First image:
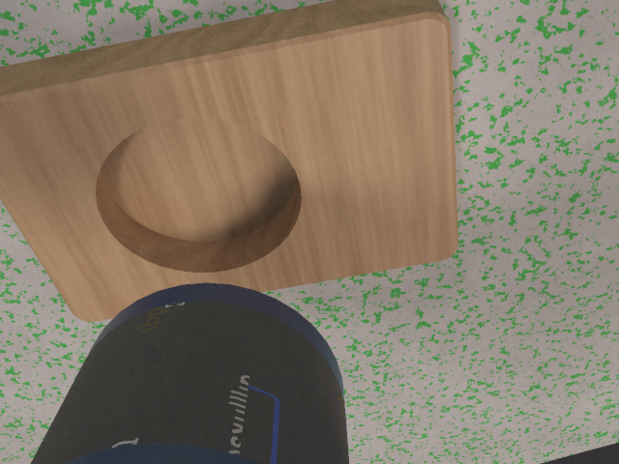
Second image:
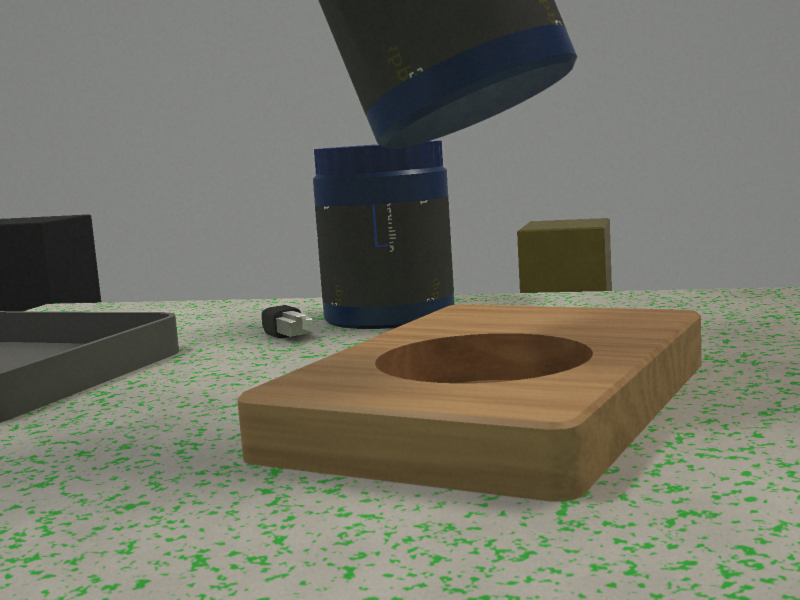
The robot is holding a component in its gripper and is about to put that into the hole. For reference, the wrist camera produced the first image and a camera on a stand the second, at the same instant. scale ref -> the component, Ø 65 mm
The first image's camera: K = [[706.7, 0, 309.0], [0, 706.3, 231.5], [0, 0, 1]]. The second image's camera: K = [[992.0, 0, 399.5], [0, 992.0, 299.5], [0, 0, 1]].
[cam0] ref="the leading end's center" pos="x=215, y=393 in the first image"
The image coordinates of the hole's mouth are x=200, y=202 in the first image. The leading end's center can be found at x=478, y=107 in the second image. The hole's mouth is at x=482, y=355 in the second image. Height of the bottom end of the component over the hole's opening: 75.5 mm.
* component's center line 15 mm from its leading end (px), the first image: x=207, y=432
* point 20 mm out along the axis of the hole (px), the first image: x=198, y=244
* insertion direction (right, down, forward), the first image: [-0.08, -0.68, 0.73]
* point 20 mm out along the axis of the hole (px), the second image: x=479, y=292
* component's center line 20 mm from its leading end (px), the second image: x=453, y=46
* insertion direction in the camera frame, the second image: [0.07, 0.98, 0.16]
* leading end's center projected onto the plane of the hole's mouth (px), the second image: x=491, y=351
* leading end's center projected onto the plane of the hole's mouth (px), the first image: x=219, y=199

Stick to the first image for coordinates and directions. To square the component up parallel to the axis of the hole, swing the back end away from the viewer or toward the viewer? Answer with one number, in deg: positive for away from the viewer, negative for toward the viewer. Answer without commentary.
+20

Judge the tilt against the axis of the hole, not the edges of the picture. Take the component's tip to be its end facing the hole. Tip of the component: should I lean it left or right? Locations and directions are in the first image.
Left.

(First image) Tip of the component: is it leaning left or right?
Right.

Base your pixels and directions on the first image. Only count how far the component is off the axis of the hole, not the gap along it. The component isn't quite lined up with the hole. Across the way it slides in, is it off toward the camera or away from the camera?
toward

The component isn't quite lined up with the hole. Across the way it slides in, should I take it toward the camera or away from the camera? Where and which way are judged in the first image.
away

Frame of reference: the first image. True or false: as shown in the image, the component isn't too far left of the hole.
True

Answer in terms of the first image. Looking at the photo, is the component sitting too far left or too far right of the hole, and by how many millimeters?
Too far right, 6 mm

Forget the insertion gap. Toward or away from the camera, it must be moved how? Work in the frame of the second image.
Toward the camera

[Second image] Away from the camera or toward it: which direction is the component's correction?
Toward the camera.
